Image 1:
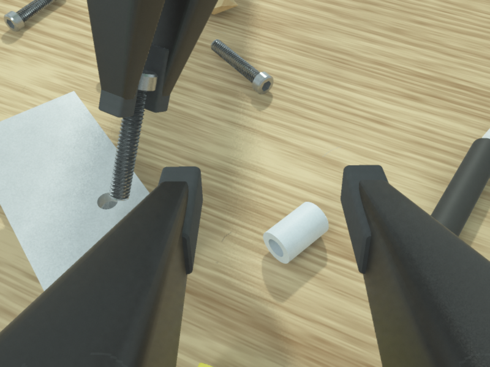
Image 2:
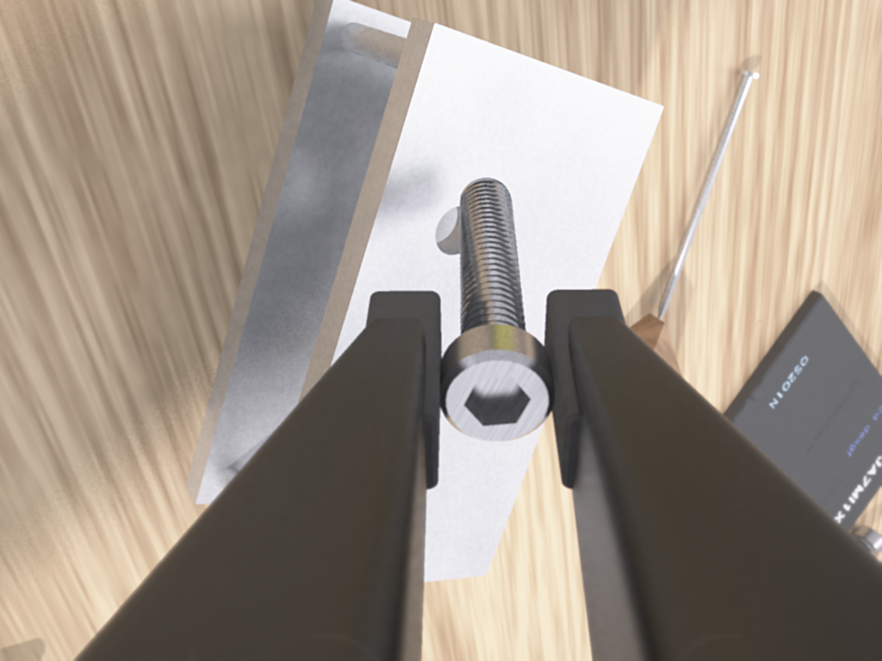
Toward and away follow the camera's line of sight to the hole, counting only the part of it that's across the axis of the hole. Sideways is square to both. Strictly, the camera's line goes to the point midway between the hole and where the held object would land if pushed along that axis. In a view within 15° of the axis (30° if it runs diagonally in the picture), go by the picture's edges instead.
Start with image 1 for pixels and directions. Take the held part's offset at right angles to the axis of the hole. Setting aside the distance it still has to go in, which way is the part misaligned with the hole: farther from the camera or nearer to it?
Nearer
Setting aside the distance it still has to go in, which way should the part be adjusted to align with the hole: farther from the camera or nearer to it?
Farther
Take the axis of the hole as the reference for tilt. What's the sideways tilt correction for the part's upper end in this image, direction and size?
Left, 25°
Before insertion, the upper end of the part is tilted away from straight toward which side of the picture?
Right
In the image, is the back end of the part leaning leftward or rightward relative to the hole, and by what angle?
Rightward, 25°
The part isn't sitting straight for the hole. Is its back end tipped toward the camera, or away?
Away
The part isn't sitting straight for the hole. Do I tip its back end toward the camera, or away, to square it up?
Toward
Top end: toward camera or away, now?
away
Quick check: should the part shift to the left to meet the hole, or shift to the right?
It should shift to the left.
